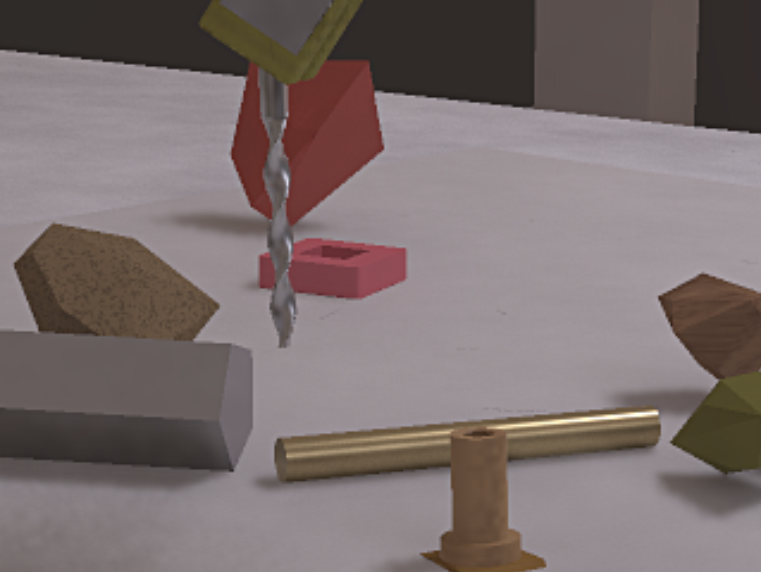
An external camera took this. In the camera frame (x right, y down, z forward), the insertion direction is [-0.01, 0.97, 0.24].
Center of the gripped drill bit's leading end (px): (285, 345)
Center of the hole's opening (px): (478, 433)
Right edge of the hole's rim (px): (493, 432)
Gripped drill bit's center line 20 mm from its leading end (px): (279, 218)
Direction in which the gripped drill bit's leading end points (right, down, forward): [-0.01, 0.97, 0.24]
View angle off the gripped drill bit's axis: 80°
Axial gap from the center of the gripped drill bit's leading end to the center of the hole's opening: 14 mm
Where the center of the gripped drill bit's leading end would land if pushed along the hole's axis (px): (289, 431)
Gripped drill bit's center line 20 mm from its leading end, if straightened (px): (279, 218)
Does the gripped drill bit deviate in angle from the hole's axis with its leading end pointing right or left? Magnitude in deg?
0°
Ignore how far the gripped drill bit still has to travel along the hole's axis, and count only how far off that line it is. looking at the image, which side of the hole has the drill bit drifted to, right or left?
left
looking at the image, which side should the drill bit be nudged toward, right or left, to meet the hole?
right
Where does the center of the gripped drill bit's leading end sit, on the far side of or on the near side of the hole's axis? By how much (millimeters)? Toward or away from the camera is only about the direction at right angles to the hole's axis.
5 mm to the far side
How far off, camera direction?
5 mm too far from the camera.
